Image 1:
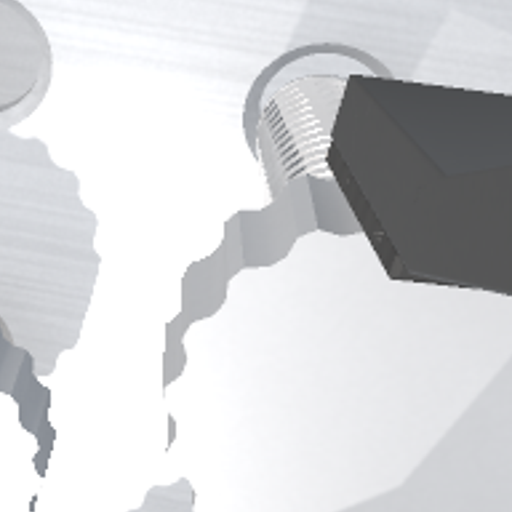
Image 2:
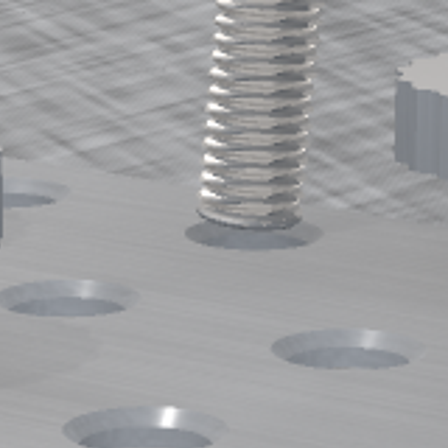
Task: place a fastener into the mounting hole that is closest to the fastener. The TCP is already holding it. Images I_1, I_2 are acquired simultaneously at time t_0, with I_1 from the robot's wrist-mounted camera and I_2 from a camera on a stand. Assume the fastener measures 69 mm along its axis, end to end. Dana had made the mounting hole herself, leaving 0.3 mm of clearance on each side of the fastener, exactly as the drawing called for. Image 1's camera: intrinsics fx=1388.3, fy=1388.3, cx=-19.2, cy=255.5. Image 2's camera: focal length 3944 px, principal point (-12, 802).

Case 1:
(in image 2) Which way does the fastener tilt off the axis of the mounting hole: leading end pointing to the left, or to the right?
Left

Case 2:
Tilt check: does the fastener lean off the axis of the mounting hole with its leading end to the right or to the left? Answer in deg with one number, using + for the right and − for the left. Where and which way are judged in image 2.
-4.9

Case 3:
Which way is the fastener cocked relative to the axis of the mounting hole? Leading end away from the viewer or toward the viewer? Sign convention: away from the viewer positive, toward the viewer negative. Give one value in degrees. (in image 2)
+1.0
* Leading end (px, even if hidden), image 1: (317, 130)
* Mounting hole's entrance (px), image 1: (323, 119)
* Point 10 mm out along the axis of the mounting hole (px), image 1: (323, 149)
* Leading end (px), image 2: (248, 217)
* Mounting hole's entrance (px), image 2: (254, 233)
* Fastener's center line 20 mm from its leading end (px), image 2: (261, 82)
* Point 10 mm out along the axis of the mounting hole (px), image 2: (255, 166)
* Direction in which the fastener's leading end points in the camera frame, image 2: [-0.07, 0.92, 0.39]
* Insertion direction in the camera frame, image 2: [0.01, 0.93, 0.37]
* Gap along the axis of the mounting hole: 2.5 mm
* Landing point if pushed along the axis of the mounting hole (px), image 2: (248, 233)
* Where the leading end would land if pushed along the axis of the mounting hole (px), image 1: (317, 123)

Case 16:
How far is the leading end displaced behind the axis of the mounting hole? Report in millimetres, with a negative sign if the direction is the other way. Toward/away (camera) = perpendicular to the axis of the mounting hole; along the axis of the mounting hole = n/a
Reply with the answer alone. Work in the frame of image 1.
+0.5
